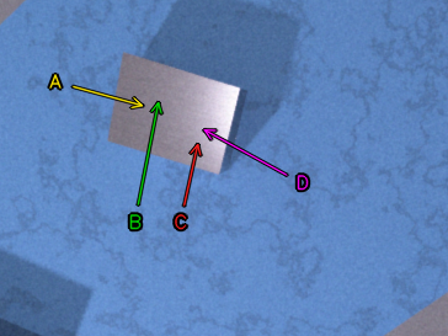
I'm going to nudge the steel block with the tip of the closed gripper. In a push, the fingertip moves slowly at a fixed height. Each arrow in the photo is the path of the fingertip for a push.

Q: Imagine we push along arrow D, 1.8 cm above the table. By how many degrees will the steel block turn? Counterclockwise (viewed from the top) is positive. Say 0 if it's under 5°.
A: 0

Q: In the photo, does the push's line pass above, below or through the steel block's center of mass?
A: Through it

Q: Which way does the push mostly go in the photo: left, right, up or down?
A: left

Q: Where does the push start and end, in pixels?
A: From (286, 175) to (204, 130)
